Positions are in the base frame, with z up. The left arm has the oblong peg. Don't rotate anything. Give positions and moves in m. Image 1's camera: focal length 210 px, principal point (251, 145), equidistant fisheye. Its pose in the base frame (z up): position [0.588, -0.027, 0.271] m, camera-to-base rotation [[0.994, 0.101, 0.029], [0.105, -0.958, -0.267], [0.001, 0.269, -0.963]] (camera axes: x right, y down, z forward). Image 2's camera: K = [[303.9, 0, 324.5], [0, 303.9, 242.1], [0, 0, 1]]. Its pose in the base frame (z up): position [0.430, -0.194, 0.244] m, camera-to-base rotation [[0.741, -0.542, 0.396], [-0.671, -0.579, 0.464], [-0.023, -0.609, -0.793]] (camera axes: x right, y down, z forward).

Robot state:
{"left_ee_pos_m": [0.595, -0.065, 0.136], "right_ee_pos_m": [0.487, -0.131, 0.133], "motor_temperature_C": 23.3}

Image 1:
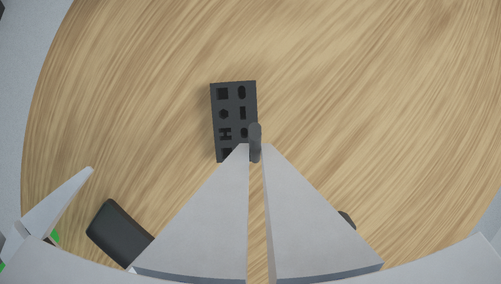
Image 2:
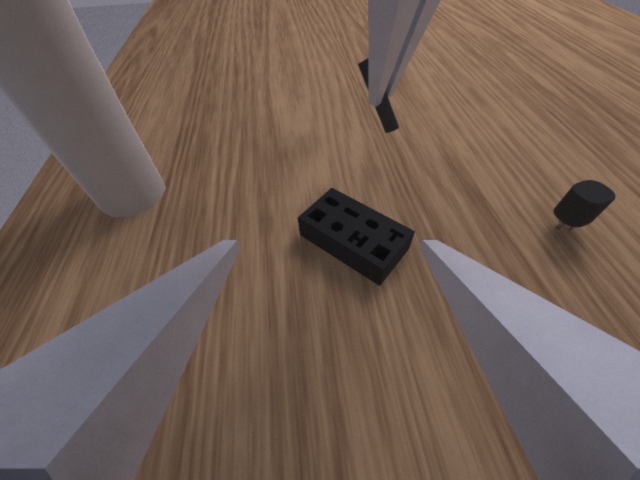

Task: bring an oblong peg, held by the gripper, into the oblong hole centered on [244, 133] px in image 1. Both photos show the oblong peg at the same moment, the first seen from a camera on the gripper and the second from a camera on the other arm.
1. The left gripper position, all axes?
[0.595, -0.065, 0.136]

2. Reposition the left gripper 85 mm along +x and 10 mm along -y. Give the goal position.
[0.680, -0.075, 0.136]
